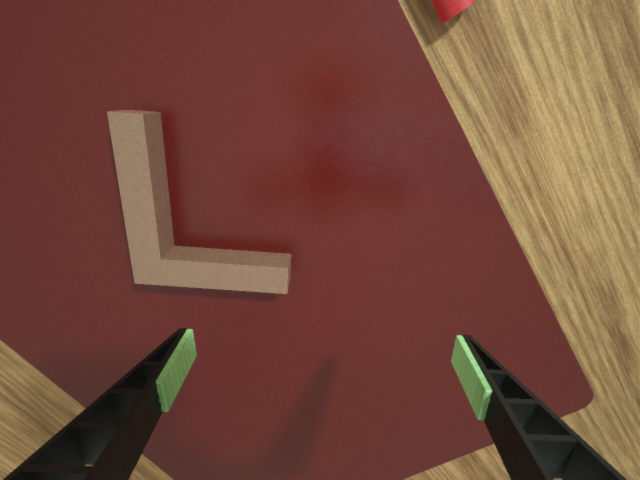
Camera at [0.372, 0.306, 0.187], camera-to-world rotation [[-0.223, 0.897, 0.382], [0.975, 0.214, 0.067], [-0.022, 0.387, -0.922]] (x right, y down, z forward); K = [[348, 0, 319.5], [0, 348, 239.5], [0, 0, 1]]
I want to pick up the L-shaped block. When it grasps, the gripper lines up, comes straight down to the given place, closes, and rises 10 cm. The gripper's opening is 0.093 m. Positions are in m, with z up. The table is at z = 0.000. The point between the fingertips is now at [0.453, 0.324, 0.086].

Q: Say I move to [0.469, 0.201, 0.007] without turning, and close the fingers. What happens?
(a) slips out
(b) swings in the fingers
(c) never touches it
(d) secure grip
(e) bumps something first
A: d

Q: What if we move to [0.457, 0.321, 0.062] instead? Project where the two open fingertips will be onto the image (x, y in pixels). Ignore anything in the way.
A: [206, 309] and [424, 314]

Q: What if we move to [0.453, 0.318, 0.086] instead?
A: [179, 338] and [437, 344]

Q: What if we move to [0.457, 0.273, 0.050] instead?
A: [111, 273] and [316, 277]

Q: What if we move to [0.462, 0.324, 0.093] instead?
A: [185, 376] and [450, 382]
